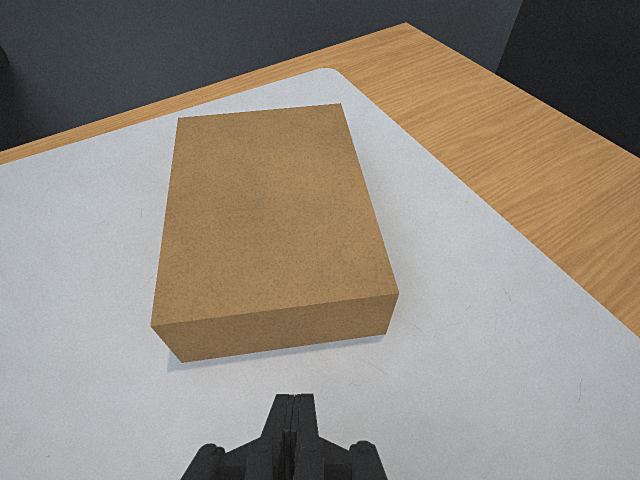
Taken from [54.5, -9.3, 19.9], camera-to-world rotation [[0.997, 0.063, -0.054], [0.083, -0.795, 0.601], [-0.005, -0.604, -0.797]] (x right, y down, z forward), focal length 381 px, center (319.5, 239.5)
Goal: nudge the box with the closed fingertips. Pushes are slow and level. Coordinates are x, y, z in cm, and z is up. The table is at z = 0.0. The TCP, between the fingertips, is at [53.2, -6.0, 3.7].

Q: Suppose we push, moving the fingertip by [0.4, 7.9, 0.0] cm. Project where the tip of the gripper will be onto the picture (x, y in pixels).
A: [322, 255]

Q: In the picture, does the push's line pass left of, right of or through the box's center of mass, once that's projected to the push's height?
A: Right of it

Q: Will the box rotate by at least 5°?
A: Yes
